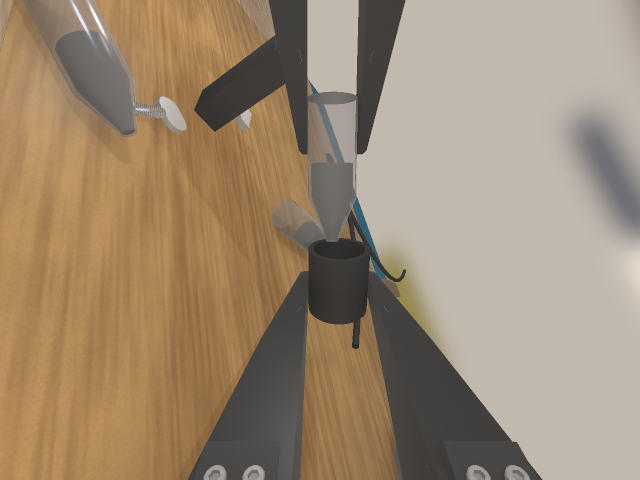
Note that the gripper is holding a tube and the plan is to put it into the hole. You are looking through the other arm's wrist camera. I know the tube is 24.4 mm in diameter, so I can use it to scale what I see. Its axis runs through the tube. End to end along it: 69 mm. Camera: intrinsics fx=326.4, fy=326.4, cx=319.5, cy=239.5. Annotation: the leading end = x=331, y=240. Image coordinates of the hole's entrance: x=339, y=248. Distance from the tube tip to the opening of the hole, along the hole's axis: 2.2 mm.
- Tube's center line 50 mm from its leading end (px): x=332, y=140
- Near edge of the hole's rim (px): x=339, y=258
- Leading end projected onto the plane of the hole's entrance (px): x=331, y=244
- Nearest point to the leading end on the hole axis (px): x=339, y=244
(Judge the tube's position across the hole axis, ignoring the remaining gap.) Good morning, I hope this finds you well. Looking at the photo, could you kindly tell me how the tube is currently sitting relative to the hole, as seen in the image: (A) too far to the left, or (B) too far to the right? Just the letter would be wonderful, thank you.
A
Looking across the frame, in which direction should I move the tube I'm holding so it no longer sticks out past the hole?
To the right.
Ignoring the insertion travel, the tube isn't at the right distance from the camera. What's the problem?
It's too far from the camera.
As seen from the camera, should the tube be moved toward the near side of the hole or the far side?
near
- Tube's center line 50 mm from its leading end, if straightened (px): x=334, y=139
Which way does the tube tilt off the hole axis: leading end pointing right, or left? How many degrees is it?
Right, 1°
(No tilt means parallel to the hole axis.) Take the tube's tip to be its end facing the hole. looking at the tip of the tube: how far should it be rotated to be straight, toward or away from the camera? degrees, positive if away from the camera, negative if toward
+10°
